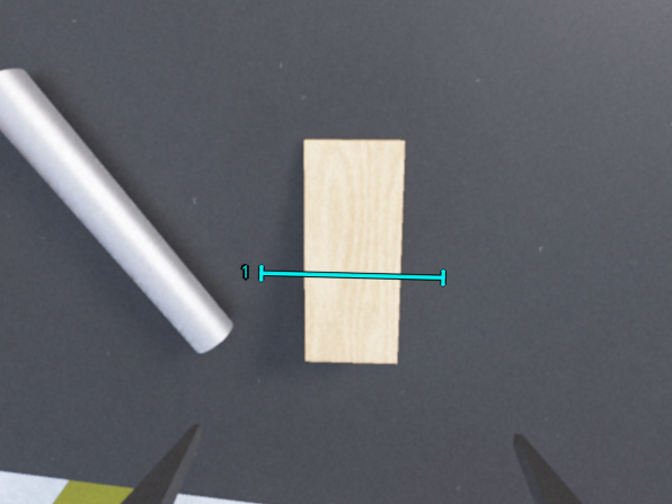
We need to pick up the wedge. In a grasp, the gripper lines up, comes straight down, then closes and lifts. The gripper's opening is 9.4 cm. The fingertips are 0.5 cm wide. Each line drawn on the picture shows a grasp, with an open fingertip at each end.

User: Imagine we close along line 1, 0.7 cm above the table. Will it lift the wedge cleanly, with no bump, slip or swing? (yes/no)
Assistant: yes
